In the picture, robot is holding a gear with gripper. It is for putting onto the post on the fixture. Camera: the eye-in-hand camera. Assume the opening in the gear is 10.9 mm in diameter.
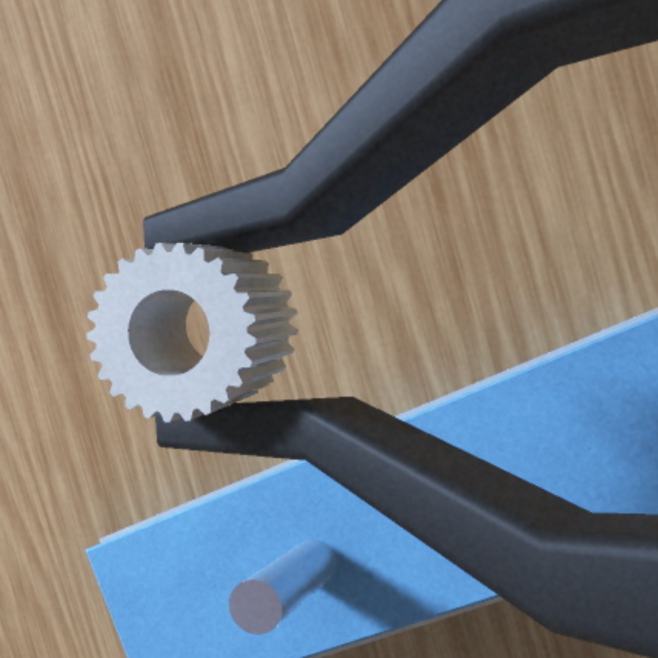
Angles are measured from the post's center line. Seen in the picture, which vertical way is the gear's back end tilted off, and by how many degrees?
Down, 5°
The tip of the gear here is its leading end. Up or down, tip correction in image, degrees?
Down 5°
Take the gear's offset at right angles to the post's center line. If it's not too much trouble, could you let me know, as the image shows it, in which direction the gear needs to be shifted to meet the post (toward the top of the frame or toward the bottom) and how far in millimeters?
Toward the bottom of the frame, 42 mm
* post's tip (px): [255, 607]
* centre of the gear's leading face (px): [221, 324]
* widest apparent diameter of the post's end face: 57 px
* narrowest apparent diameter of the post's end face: 51 px
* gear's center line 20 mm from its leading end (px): [174, 332]
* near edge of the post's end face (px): [280, 601]
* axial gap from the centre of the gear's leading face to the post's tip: 8 mm
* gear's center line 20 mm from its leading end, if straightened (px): [172, 317]
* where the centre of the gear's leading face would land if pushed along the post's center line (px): [237, 327]
